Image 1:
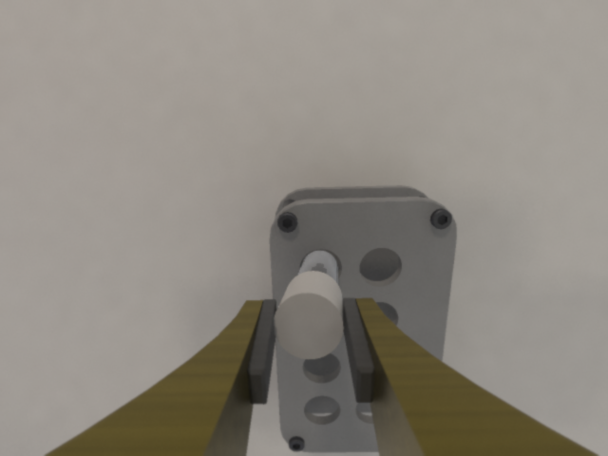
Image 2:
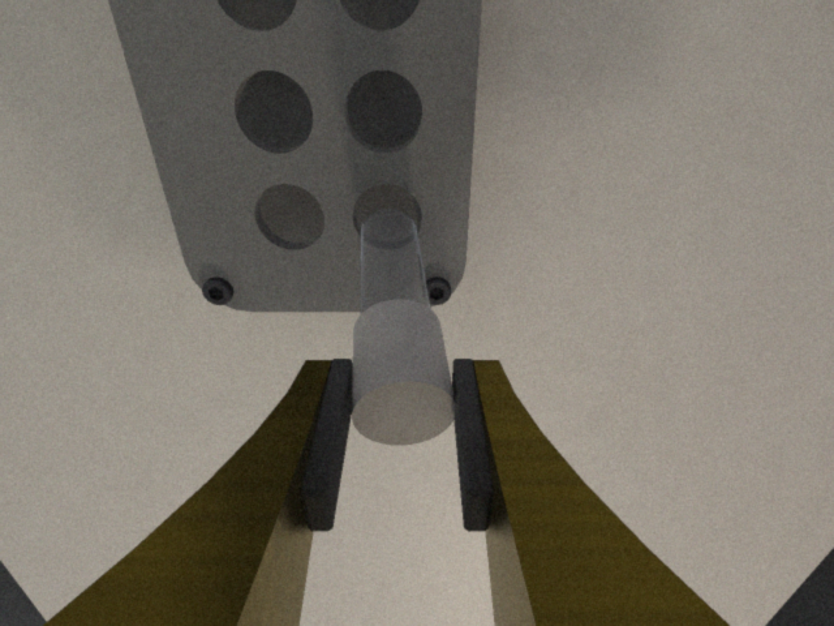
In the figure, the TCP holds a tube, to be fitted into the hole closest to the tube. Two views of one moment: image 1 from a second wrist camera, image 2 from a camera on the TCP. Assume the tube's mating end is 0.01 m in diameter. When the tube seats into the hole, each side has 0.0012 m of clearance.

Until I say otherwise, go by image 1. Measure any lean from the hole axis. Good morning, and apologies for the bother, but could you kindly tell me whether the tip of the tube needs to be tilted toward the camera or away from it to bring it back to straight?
Toward
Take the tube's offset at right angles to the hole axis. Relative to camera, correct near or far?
Far
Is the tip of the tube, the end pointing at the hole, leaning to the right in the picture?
Yes
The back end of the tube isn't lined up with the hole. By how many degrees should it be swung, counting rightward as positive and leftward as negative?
+4°
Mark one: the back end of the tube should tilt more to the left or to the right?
right
